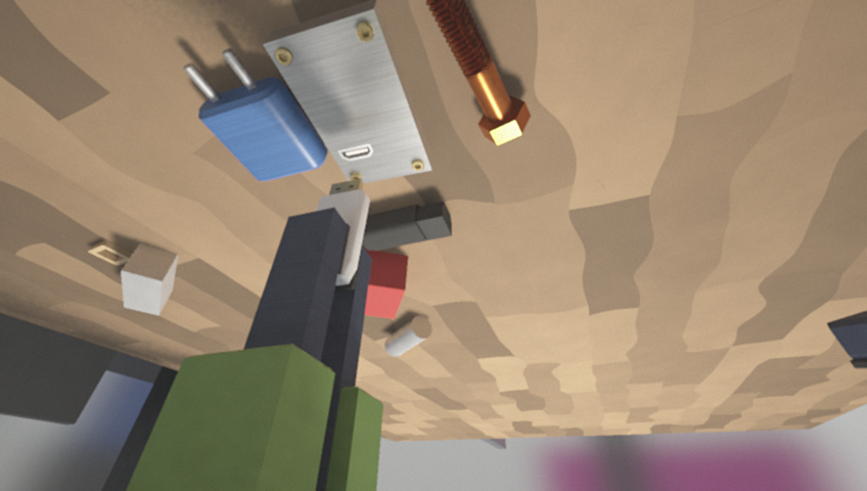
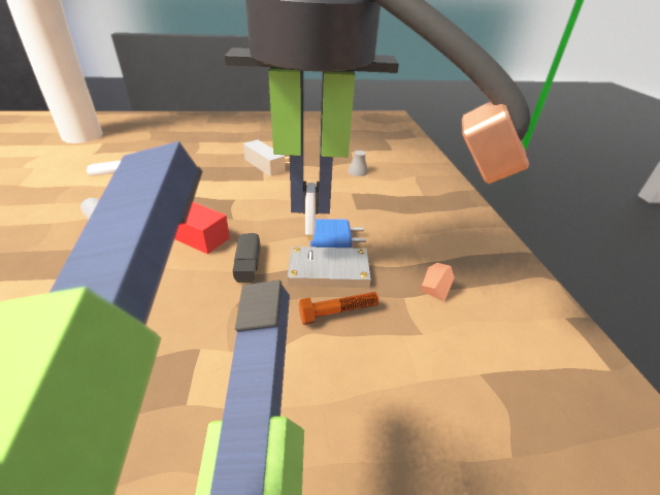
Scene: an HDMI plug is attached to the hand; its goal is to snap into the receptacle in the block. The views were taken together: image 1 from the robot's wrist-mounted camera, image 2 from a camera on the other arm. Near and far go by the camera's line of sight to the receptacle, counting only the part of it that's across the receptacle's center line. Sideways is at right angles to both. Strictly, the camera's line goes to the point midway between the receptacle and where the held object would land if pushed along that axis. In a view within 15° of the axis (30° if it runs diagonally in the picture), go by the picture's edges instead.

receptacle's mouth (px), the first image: (356, 153)
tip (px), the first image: (348, 184)
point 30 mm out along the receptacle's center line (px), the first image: (345, 198)
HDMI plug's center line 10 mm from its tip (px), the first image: (344, 200)
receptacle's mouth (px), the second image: (310, 254)
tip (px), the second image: (310, 236)
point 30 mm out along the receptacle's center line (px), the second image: (310, 228)
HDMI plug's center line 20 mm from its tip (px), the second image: (310, 218)
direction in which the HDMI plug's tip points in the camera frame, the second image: [-0.04, 0.79, 0.61]
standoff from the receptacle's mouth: 22 mm
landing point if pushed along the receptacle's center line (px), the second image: (310, 254)
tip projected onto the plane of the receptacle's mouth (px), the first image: (356, 153)
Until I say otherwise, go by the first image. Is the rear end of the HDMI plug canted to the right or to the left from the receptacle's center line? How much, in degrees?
0°
